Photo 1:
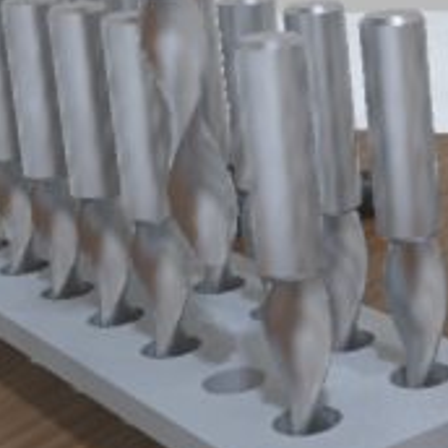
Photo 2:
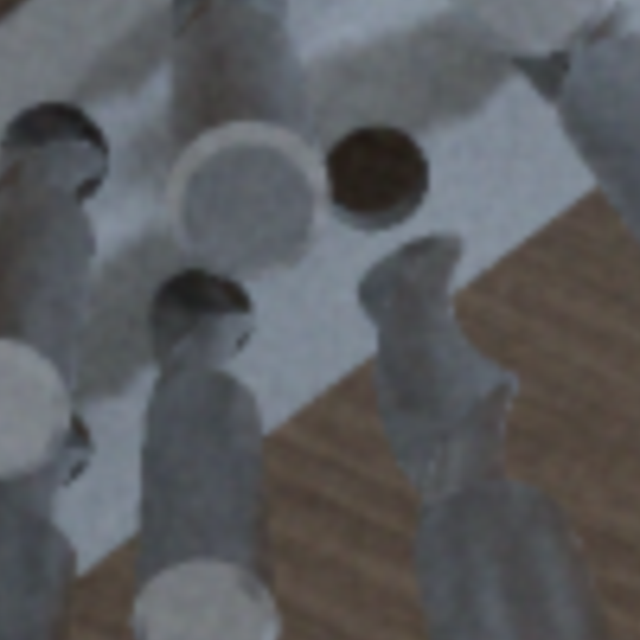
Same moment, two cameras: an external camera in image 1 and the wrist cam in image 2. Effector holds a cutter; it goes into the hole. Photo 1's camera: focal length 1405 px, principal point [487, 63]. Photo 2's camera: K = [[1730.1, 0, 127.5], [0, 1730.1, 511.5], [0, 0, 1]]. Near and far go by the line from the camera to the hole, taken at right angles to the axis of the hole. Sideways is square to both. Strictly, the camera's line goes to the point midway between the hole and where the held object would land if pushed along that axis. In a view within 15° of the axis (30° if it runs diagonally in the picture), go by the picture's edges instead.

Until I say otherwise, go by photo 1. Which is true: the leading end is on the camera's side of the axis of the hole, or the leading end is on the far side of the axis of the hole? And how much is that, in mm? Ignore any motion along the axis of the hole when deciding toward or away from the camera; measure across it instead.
camera's side, 1.0 mm
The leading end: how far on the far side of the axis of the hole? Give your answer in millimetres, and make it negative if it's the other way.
-1.0
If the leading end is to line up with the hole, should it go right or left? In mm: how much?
right, 1.6 mm
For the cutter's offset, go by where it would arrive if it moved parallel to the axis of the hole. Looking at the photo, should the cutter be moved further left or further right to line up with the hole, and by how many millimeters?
Further right, 1.6 mm
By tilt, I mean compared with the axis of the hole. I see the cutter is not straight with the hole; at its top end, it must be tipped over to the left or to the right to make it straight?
It must be tipped to the right.
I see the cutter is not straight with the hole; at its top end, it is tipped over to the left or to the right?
It is tipped to the left.
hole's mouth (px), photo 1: [234, 380]
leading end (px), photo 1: [211, 257]
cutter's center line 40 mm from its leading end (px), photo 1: [175, 50]
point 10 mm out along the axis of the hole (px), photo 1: [228, 332]
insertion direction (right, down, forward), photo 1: [0.07, 0.98, 0.19]
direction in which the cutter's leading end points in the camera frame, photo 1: [0.13, 0.97, 0.20]
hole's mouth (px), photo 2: [374, 179]
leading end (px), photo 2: [410, 269]
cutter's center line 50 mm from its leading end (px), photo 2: [487, 533]
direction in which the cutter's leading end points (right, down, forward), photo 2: [0.02, -0.52, 0.85]
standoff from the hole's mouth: 25.5 mm
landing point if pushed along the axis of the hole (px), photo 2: [385, 191]
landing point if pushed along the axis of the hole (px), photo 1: [226, 384]
